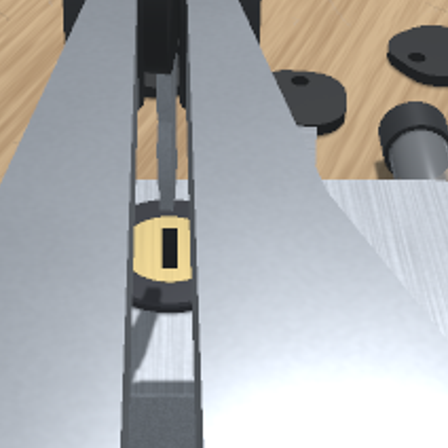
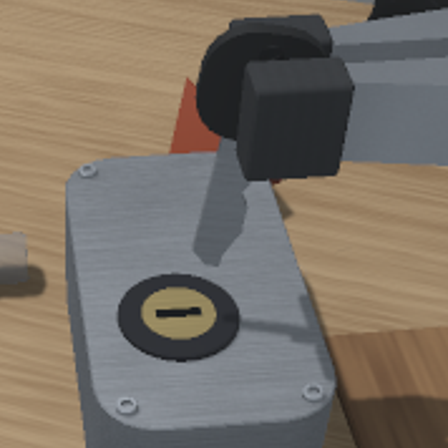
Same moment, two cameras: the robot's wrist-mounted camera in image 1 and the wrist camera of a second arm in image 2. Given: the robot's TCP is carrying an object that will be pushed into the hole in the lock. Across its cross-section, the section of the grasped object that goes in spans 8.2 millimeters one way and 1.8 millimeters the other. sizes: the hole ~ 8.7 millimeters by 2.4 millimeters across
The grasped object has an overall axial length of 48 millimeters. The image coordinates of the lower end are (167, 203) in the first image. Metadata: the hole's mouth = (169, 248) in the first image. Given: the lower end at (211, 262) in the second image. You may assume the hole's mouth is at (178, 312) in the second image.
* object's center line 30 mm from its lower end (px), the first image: (165, 34)
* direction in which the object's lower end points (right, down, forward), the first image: [0.01, 0.82, 0.58]
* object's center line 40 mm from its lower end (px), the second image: (264, 74)
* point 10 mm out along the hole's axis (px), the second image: (181, 273)
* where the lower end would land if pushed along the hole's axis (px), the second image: (206, 312)
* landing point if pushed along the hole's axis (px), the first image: (167, 273)
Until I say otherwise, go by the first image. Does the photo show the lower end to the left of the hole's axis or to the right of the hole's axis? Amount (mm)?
left, 0.3 mm
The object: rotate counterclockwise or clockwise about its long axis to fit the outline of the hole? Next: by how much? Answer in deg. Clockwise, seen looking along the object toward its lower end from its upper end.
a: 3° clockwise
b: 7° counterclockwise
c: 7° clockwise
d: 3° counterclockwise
b
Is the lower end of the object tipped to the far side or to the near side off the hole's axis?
far side
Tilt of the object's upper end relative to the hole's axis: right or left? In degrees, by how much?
left, 1°
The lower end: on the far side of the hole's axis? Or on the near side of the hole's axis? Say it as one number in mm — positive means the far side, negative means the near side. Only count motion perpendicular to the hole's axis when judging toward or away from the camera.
-5.3
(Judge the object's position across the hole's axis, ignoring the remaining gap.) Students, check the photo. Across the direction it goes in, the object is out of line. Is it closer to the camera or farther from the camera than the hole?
Closer
